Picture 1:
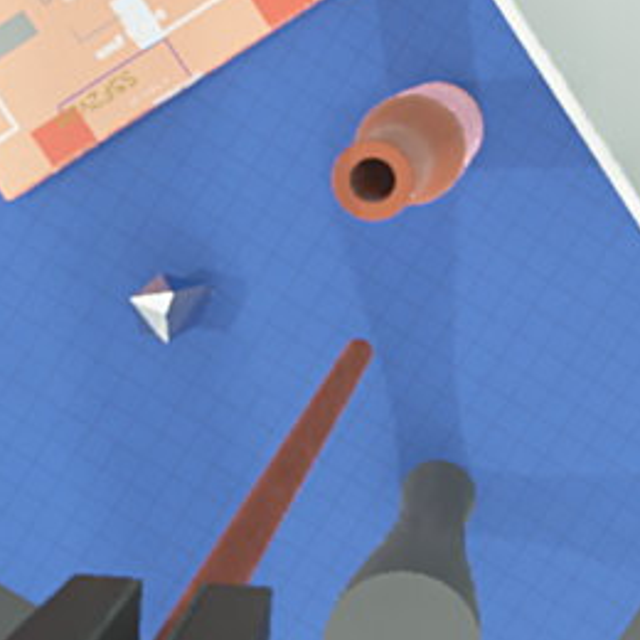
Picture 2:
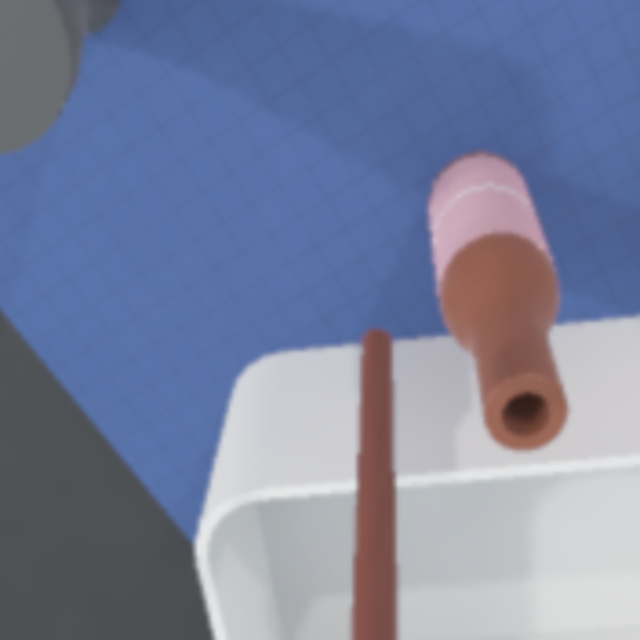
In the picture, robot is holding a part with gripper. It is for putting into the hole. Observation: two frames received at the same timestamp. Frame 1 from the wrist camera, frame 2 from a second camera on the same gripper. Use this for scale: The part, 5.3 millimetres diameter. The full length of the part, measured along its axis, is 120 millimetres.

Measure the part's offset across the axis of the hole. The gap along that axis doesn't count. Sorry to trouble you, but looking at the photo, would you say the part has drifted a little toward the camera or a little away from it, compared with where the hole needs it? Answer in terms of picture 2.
toward
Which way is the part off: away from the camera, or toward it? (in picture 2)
toward
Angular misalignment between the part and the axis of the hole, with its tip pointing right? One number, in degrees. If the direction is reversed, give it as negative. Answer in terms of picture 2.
0
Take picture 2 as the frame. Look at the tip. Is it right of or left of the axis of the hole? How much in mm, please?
left, 24.0 mm
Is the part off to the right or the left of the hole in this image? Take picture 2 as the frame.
The left
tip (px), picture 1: [358, 352]
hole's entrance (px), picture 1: [372, 180]
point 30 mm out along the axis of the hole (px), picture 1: [343, 204]
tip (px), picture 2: [377, 343]
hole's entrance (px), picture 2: [526, 414]
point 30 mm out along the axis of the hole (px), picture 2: [545, 500]
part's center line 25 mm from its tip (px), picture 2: [376, 411]
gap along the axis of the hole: 5.8 mm
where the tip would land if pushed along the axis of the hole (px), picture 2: [377, 329]
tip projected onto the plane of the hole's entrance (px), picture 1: [364, 343]
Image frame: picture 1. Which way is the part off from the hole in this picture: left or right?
left
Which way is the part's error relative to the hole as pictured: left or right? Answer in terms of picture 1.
Left
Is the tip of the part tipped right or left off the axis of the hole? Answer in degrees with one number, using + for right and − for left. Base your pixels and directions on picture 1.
0
